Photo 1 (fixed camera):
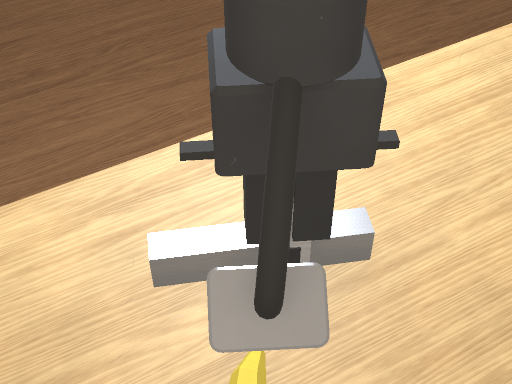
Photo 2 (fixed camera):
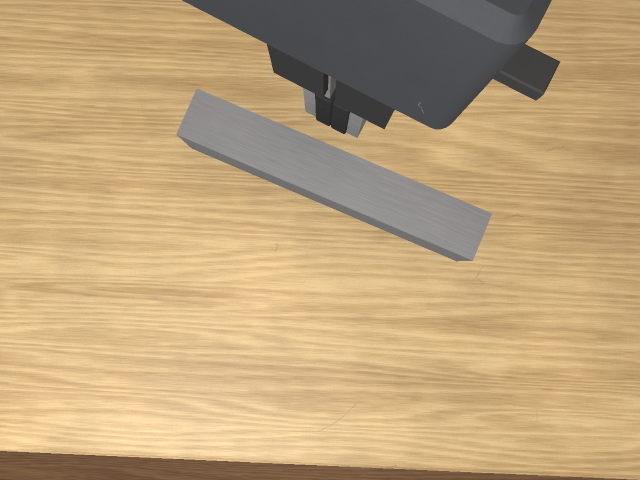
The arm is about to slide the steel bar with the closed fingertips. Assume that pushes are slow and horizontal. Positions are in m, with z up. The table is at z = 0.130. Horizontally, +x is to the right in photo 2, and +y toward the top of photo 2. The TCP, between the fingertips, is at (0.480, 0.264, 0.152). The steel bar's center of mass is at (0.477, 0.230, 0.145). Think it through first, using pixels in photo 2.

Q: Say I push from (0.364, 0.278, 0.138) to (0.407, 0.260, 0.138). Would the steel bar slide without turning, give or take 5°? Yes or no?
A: Center of mass: (332, 178)
Path: (124, 92) to (204, 126)
The line of the push goes through the center of mass.
That leaves almost no lever to turn it.
Answer: Yes
